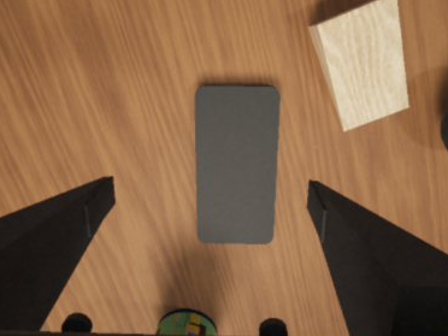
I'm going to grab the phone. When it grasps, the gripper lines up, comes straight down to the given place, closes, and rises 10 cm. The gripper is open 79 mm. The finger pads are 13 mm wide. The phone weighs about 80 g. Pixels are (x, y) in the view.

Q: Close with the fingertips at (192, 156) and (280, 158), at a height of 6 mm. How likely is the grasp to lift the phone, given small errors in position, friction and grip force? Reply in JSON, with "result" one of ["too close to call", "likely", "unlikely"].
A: {"result": "likely"}
